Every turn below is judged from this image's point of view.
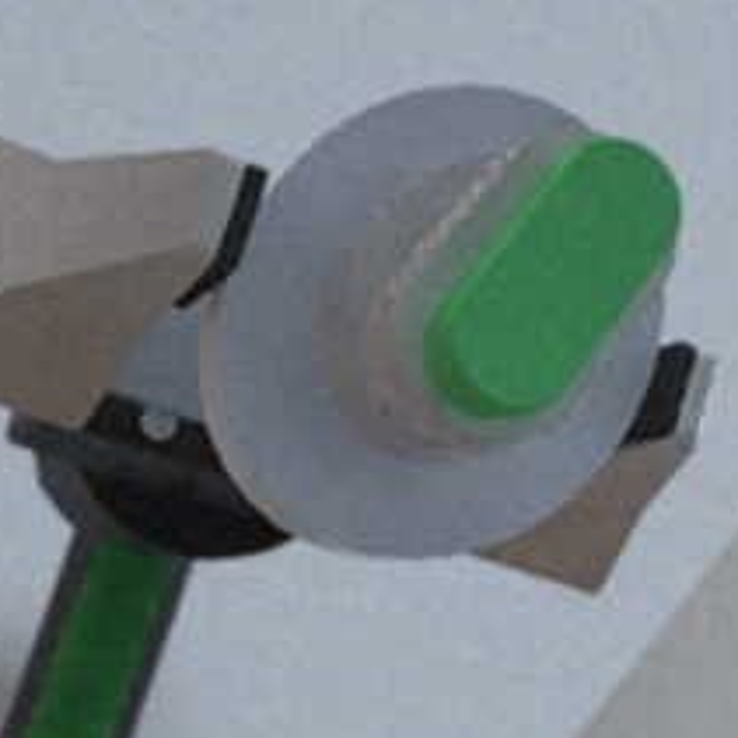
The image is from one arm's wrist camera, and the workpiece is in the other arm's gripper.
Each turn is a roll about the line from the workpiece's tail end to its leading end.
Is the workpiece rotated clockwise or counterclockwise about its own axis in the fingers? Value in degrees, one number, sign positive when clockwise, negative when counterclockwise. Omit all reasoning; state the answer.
20
